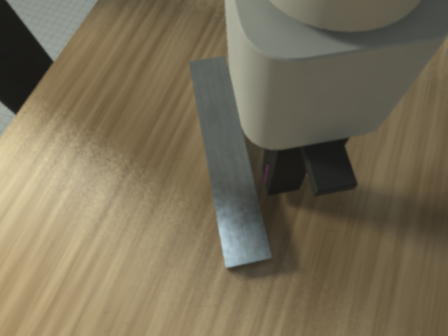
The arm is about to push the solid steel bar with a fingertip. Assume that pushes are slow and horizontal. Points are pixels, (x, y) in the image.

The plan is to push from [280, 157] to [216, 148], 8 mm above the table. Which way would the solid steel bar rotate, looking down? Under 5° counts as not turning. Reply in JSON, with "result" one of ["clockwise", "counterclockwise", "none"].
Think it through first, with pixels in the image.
In the image, it goes mostly left.
The center of mass is at [225, 152].
The push's line passes through the center of mass.
Pushing left, through the center of mass, slides it with almost no turn.
Answer: {"result": "none"}
